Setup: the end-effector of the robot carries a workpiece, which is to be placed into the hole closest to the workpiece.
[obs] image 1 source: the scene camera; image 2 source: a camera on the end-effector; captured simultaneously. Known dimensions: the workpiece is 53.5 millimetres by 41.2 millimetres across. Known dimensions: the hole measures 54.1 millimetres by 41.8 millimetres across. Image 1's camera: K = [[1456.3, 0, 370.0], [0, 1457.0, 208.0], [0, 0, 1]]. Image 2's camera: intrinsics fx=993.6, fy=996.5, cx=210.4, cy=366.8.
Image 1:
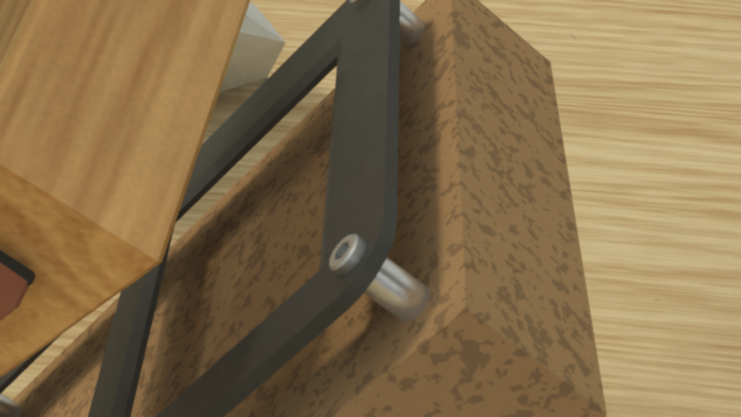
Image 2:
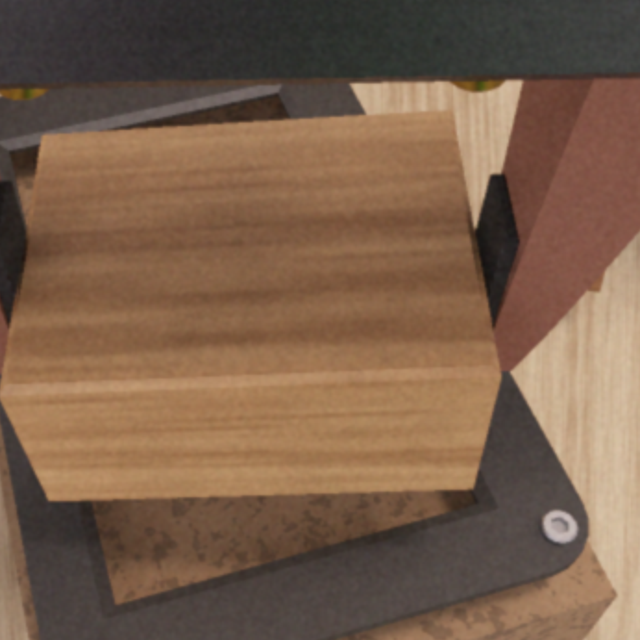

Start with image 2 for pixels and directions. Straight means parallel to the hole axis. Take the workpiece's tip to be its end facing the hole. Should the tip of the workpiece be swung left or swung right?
It should be swung left.
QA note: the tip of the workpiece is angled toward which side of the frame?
Right
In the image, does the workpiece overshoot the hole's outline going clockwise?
Yes.
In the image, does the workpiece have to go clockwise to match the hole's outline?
No.
